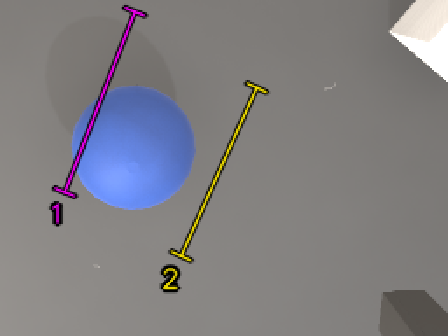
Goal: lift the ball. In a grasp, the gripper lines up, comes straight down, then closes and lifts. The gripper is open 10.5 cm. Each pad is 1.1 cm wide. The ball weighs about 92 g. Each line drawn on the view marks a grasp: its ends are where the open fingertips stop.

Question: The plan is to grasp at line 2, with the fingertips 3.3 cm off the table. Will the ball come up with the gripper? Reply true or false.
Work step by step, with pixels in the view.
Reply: Open fingertips: (181, 256) and (256, 87)
Way in: clear.
Between the pads: nothing. They close 1.0 cm to the side of it.
Answer: false
